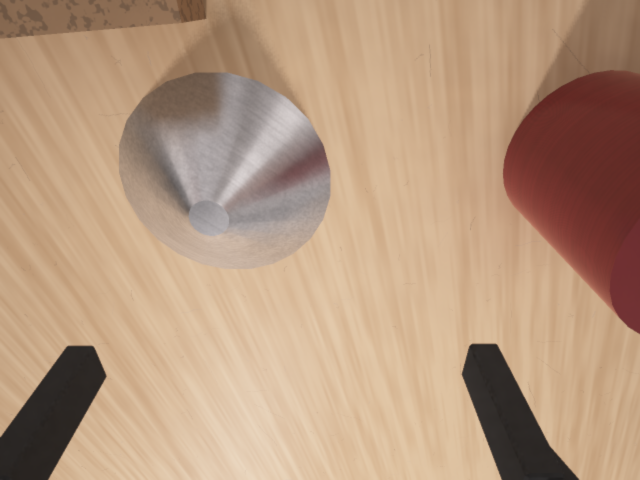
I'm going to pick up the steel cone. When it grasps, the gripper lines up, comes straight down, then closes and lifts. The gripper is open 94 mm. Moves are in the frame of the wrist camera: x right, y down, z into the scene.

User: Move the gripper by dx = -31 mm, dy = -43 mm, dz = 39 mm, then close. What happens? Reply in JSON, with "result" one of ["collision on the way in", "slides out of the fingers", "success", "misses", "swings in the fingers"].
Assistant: {"result": "slides out of the fingers"}

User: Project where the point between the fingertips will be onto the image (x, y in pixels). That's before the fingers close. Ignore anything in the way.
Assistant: (208, 206)
